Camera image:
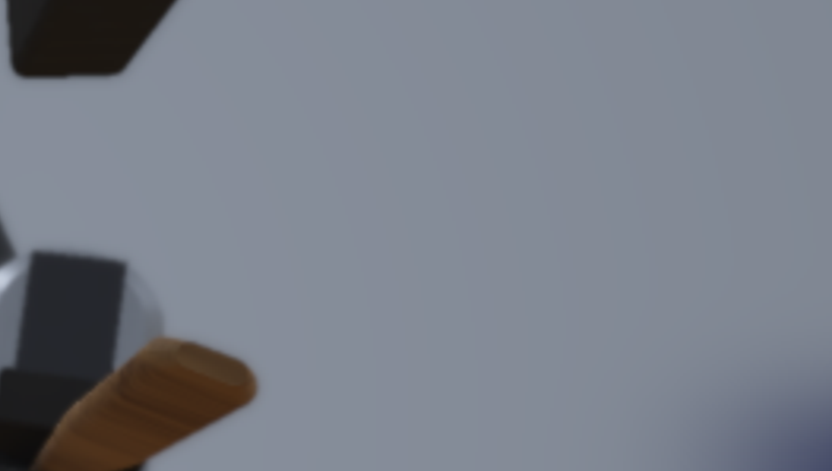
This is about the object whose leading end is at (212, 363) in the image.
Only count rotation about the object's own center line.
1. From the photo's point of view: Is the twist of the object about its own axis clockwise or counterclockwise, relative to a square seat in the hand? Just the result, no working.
Clockwise
